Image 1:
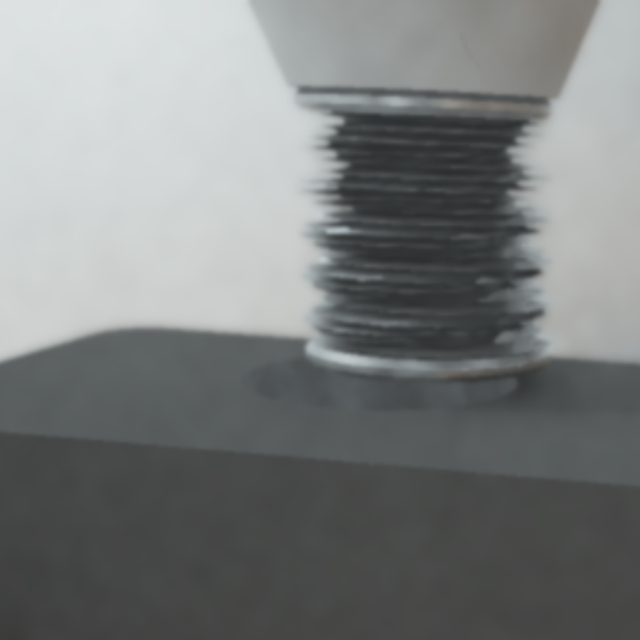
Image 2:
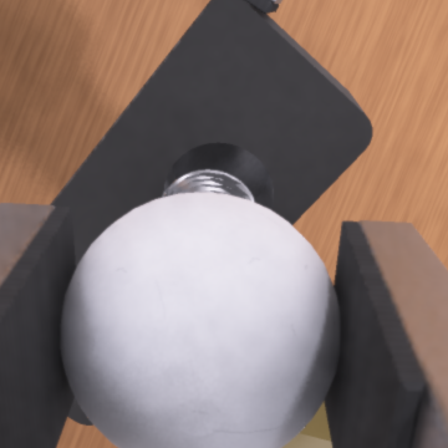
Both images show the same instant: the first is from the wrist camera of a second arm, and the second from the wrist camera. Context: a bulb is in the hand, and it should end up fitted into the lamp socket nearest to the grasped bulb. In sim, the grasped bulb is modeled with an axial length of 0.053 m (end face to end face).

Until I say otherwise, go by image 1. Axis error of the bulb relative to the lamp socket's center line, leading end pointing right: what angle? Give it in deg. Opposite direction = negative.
0
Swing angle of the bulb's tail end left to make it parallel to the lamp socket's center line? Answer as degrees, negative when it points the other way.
0
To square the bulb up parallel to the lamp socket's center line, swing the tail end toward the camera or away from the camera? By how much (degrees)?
Toward, 1 degree
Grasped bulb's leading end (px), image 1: [430, 361]
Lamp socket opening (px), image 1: [382, 379]
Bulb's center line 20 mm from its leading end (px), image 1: [424, 41]
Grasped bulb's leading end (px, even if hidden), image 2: [208, 215]
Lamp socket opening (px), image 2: [218, 196]
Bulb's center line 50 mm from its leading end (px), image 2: [198, 399]
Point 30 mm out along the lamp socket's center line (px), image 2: [211, 278]
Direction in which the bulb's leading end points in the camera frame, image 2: [-0.03, -0.45, 0.89]
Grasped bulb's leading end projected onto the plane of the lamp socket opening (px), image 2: [209, 212]
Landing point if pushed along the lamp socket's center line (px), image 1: [431, 381]
